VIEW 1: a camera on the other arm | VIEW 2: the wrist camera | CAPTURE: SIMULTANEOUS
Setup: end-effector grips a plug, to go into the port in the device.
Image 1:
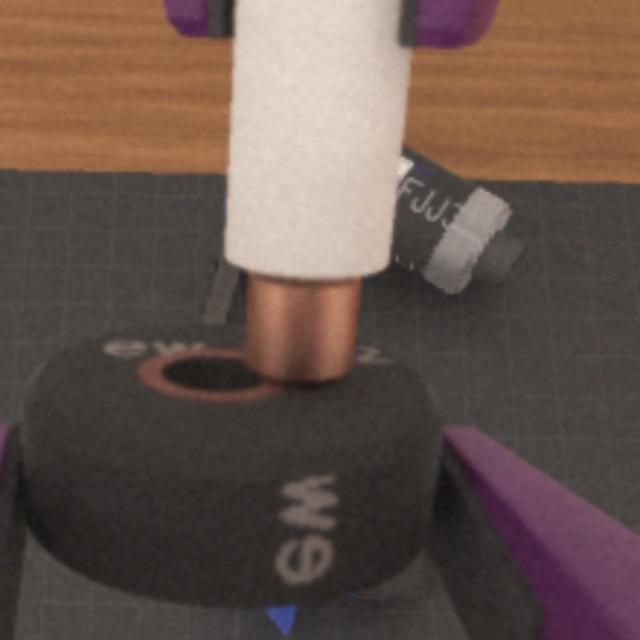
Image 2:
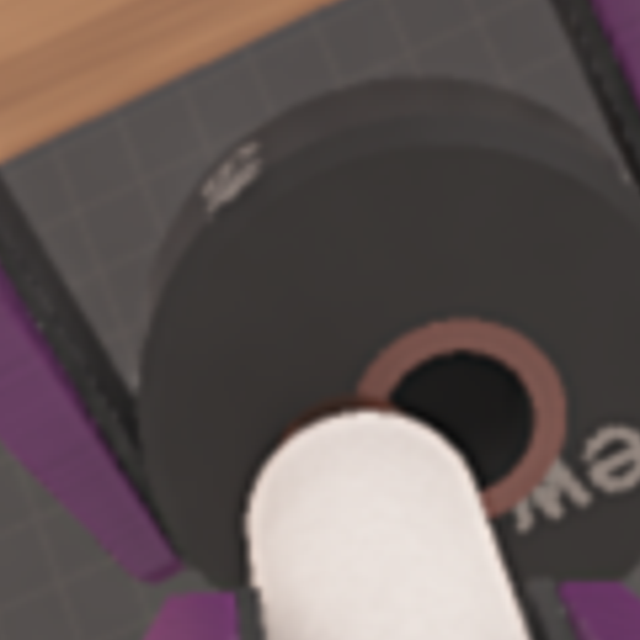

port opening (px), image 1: (215, 373)
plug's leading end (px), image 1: (296, 377)
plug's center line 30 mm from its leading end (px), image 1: (317, 105)
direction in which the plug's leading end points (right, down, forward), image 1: [-0.02, 0.90, 0.43]
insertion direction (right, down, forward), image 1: [-0.02, 0.90, 0.43]
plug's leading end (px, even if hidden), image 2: (348, 456)
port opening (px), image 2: (457, 424)
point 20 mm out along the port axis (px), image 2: (491, 518)
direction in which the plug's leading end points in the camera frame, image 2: [-0.05, -0.50, 0.86]
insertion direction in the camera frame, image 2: [-0.05, -0.50, 0.86]
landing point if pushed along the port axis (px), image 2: (348, 455)
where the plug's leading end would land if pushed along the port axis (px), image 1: (296, 380)
